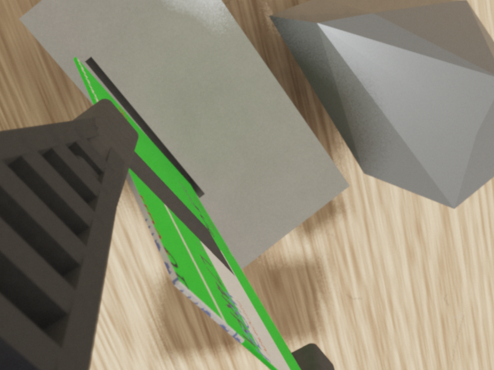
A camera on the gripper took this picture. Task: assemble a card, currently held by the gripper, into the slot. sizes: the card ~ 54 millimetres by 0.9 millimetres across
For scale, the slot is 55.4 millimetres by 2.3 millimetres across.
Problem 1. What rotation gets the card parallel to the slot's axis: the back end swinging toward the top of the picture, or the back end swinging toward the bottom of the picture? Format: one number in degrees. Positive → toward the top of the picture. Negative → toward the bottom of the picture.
15

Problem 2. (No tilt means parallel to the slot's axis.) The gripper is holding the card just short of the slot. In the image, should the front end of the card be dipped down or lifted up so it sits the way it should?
down

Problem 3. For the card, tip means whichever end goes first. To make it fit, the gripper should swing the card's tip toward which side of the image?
Right

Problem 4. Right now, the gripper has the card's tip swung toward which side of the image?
Left

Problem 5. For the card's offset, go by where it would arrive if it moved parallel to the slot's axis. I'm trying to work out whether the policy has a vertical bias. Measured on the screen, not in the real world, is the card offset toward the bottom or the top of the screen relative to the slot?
Top

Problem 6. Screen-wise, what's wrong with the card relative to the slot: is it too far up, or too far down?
It's too far up on the screen.
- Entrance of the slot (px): [148, 131]
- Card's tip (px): [137, 127]
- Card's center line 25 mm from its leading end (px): [162, 173]
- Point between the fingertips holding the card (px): [216, 259]
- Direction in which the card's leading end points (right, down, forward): [-0.35, -0.53, 0.77]

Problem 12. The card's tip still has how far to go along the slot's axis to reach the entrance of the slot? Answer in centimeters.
Unclear when looking along the axis: about 0.30 to 2.10 cm. A side view would settle it.
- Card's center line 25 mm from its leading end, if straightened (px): [145, 151]
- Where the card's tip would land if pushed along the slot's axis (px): [134, 117]
